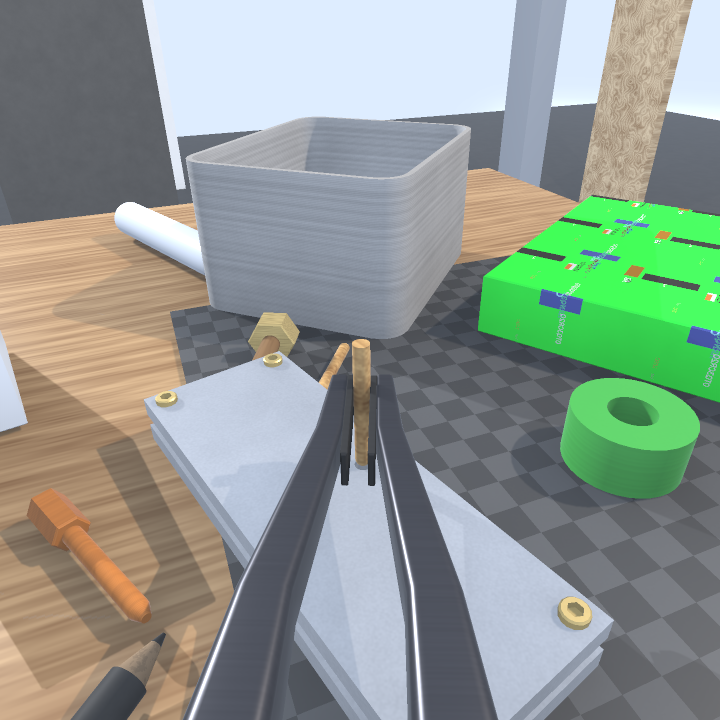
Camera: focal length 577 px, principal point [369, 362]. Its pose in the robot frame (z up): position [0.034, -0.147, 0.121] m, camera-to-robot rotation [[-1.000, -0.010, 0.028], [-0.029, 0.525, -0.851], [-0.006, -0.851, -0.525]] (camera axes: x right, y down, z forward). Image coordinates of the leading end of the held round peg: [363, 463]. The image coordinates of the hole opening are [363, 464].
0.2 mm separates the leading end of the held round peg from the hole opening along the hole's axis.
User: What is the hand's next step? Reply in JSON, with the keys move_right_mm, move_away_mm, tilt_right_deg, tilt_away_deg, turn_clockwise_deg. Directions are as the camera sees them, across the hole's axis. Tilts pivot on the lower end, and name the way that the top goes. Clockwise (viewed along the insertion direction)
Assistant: {"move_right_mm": 0.0, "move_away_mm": 0.0, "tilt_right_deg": 0, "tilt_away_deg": 0, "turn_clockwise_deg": 0}

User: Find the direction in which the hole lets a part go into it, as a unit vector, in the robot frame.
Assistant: [0.00, 0.00, -1.00]

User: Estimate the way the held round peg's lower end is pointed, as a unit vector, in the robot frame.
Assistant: [0.00, 0.00, -1.00]

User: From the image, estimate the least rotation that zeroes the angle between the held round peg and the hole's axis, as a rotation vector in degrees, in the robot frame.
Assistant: [0, 0, 0]
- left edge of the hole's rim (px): [354, 464]
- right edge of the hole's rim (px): [372, 464]
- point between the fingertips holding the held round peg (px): [362, 389]
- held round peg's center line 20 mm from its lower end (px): [362, 403]
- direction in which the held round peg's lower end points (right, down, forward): [0.01, 0.85, 0.53]
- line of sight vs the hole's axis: 48.3°
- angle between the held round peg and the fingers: 90.0°
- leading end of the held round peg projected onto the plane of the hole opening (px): [363, 464]
